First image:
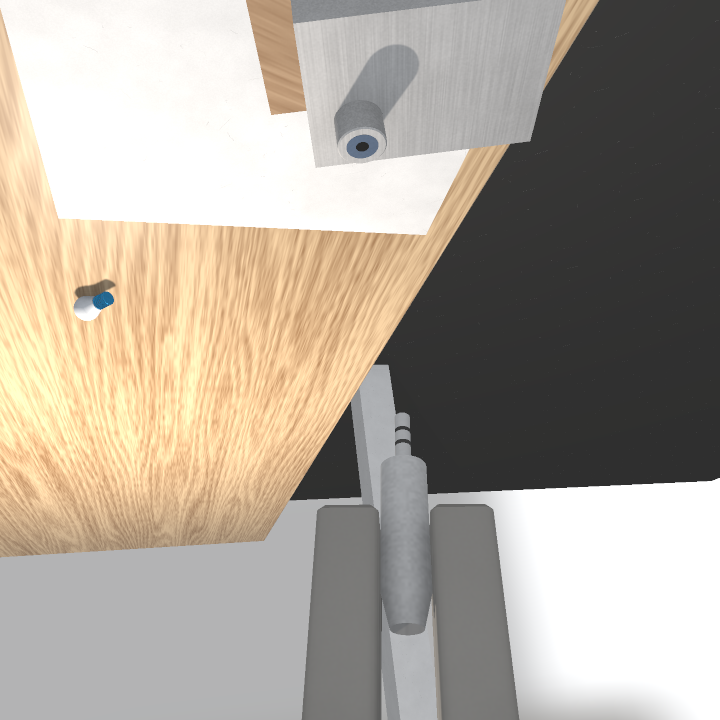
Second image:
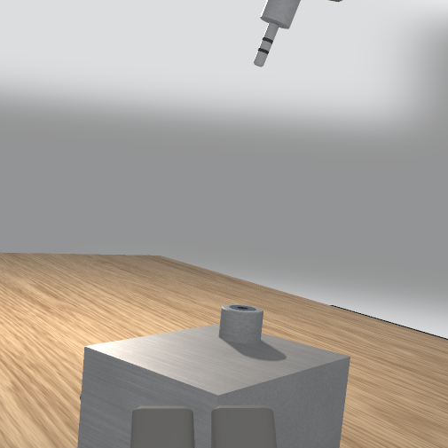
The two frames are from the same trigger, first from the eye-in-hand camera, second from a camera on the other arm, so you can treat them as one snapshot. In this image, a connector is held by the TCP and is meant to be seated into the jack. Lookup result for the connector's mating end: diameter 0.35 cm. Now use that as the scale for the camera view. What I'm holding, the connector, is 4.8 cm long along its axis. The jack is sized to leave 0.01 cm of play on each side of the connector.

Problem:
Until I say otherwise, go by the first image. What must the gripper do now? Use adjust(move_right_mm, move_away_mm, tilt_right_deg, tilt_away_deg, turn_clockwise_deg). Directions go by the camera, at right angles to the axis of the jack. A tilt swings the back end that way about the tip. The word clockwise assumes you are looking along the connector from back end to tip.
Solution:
adjust(0.3, -3.6, 6, 16, 0)
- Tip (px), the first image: [402, 415]
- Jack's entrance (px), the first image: [362, 146]
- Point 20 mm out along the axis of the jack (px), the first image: [371, 203]
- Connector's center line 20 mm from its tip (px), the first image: [403, 491]
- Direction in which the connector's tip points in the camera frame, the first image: [0.03, -0.75, 0.66]
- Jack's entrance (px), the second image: [242, 308]
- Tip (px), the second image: [257, 65]
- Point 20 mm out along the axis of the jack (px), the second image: [248, 249]
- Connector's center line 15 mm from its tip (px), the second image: [275, 19]
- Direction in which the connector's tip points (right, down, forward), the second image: [-0.35, 0.91, 0.21]
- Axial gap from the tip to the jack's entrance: 0.0796 m
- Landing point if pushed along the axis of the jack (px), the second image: [234, 306]
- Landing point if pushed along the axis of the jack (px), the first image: [362, 155]
